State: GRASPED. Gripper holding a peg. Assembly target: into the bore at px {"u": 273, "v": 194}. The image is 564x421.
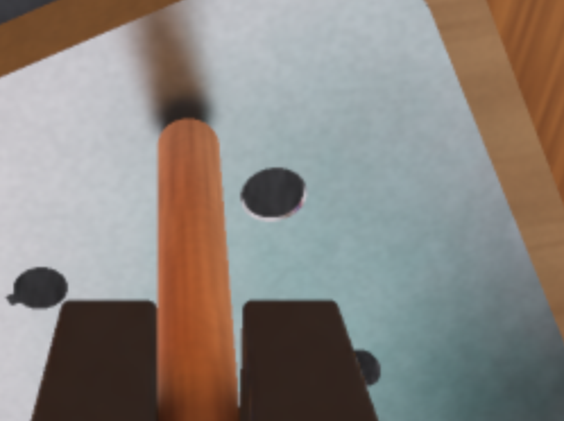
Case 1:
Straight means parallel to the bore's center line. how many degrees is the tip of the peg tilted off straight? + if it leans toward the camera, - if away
-8.6°
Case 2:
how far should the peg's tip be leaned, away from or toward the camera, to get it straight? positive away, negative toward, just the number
-8.6°
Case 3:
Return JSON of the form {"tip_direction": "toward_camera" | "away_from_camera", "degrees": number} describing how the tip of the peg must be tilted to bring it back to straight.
{"tip_direction": "toward_camera", "degrees": 8.6}
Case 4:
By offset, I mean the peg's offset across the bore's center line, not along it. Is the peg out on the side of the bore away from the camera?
No
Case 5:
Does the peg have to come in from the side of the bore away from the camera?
No
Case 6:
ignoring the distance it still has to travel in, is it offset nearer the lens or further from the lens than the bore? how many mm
nearer the lens, 7 mm
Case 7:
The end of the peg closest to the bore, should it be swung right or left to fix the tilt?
It should be swung left.
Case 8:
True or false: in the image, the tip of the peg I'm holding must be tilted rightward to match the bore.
False
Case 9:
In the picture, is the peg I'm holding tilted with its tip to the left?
No
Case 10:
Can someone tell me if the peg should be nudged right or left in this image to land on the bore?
It should be nudged right.
